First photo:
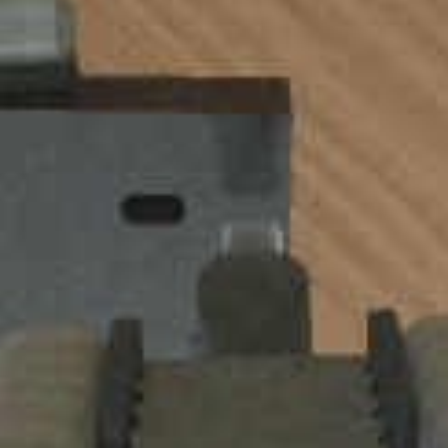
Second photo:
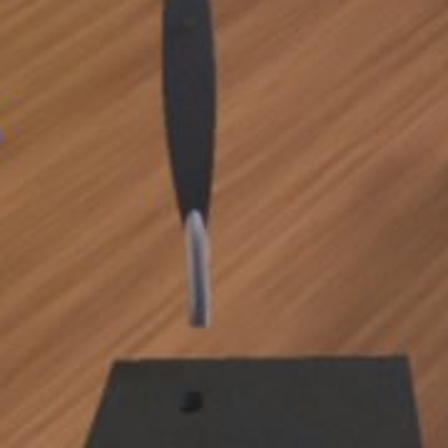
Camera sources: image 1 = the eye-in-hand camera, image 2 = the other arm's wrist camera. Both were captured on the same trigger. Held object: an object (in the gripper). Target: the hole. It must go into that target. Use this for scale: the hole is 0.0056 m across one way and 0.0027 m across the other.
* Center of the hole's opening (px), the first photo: (153, 209)
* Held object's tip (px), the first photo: (251, 233)
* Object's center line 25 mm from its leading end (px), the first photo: (253, 322)
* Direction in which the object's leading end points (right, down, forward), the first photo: [-0.02, -0.12, 0.99]
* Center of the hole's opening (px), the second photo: (188, 401)
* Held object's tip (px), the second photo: (199, 319)
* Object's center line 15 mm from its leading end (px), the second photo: (193, 170)
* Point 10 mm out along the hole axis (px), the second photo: (184, 299)
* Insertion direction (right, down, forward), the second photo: [0.02, 0.97, 0.25]
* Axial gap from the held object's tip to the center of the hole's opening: 5.2 mm
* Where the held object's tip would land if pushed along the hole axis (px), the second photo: (201, 369)
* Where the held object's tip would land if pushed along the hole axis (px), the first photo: (250, 217)

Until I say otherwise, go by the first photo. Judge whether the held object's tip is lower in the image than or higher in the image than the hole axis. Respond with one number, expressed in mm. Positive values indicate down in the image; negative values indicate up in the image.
+0.7

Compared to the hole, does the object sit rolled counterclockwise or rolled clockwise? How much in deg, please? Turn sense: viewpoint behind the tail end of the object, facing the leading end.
2.7 deg counterclockwise
